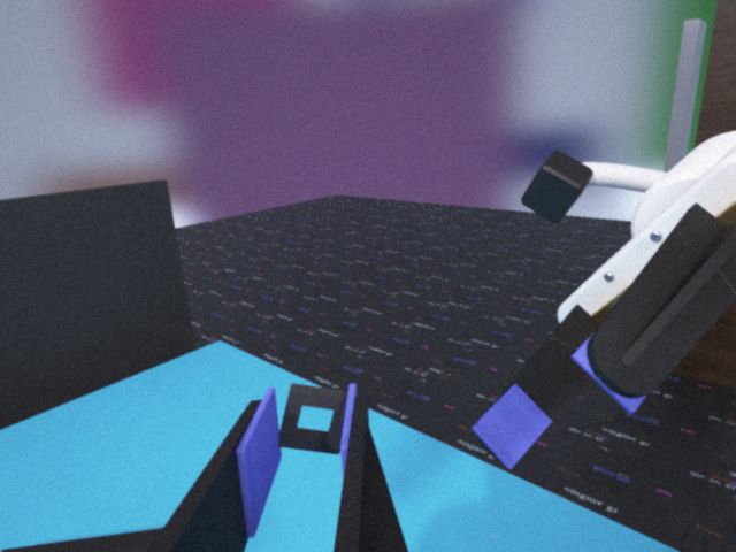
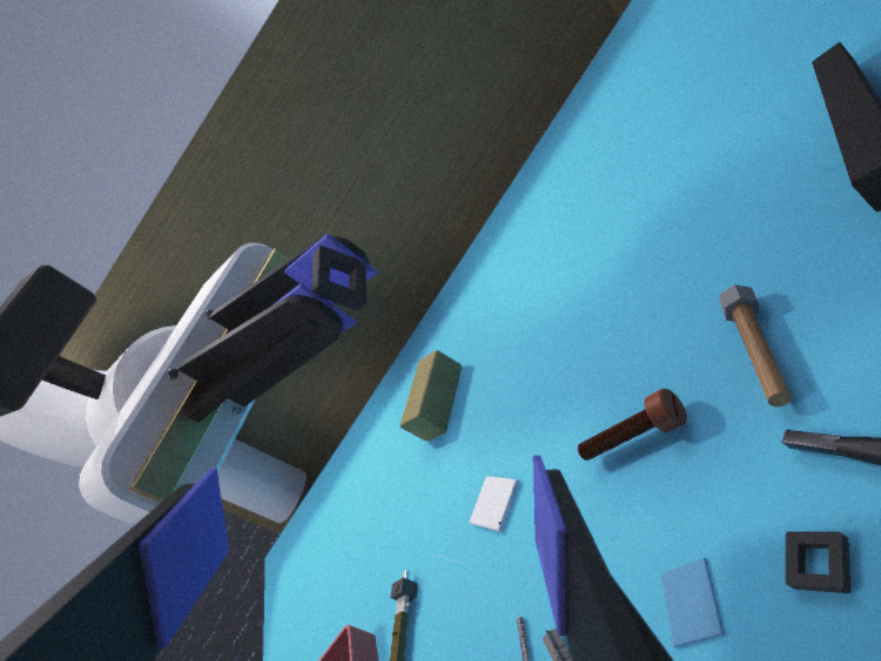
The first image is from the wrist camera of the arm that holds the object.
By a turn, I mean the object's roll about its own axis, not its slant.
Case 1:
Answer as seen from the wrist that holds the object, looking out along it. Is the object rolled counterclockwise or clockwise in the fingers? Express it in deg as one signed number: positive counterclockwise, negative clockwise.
-18
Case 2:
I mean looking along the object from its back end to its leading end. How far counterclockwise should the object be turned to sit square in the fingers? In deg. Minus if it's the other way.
18
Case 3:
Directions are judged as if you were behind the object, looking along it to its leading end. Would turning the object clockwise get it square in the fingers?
No
